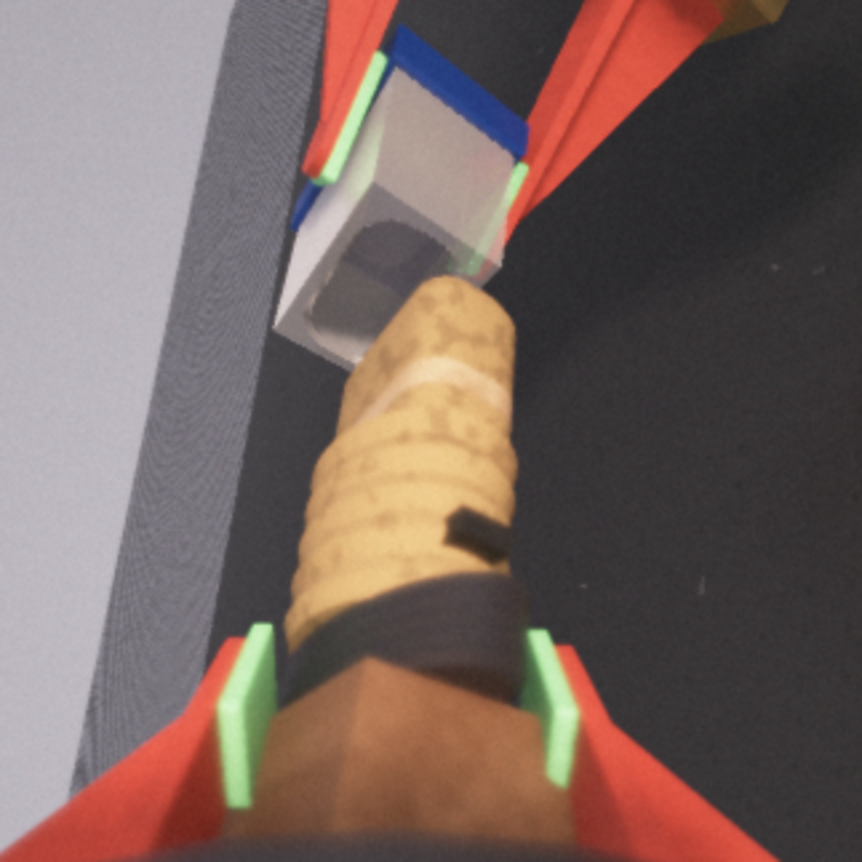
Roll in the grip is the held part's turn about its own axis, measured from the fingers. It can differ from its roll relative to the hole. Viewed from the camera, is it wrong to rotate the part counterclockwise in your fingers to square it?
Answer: No

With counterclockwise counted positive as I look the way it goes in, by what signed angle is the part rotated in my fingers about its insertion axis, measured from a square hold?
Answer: -31°

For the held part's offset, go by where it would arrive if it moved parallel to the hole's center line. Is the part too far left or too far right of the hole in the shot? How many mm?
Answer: Right, 9.1 mm

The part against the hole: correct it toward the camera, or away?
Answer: away

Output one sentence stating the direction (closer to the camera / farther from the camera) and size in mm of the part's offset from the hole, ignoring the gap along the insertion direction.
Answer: The part is 14.7 mm closer to the camera.

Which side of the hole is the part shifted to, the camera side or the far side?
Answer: The camera side, 14.7 mm.

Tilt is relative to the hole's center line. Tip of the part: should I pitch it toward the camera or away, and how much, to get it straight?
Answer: Toward, 3°
